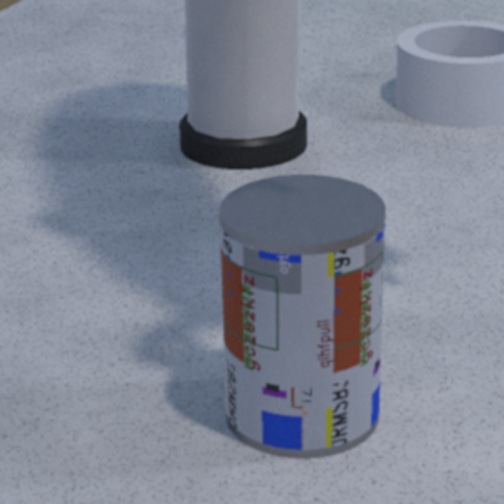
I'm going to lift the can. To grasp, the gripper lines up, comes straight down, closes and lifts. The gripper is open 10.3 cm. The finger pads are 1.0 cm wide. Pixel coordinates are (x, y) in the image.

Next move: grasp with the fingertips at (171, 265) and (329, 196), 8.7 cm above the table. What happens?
It slips out as the fingers close.
